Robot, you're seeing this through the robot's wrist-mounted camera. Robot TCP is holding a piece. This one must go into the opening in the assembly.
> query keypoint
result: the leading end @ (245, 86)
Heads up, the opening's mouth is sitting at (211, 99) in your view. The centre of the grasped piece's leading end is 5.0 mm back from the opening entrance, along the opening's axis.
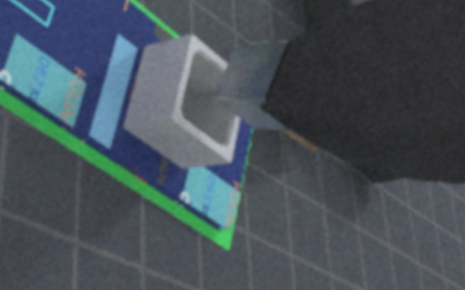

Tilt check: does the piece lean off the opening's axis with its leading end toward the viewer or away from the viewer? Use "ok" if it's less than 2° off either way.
Away
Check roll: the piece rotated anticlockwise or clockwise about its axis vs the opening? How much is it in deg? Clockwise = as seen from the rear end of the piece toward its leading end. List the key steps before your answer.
Across its leading end, its midline runs from (234, 113) to (256, 59)
Matched to the opening, that would run from (234, 114) to (256, 59)
So it's rolled about 1° clockwise
Answer: Clockwise, 1°
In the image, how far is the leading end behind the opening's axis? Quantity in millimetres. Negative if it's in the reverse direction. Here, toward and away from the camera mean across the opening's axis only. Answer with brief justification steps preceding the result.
Leading end at (245, 86), opening at (211, 99)
Gap along the axis ≈ 5.0 mm
Pushed straight in, it lands at (225, 90)
Its miss has a component of 14.8 px away from the viewer
Scale that way ≈ 3.03 px/mm
Offset = 14.8 / 3.03 = 4.9 mm
Answer: +4.9
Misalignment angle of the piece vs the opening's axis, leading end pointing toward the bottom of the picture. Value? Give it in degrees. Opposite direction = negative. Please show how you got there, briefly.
Leading end at (245, 86)
30 mm back along its center line: (364, 85)
If it were straight, that would be at (384, 60)
The difference has a component of 21.1 px toward the bottom of the picture
At about 5.79 px/mm, that's 21.1 / 5.79 = 3.6 mm
Its rear end leans asin(3.6 / 30) = 7° that way, so its leading end points toward the top of the picture
Answer: -7
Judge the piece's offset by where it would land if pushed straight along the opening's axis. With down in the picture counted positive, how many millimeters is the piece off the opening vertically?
-1.2 mm
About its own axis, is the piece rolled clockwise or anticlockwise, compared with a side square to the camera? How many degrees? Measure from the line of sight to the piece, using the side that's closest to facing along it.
Clockwise, 29°
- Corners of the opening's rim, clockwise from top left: (196, 49), (240, 85), (226, 148), (181, 114)
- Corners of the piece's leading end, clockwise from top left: (236, 44), (276, 74), (254, 128), (213, 99)
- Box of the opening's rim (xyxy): [181, 49, 240, 148]
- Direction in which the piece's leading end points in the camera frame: [-0.55, -0.01, 0.84]
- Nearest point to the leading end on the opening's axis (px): (232, 95)
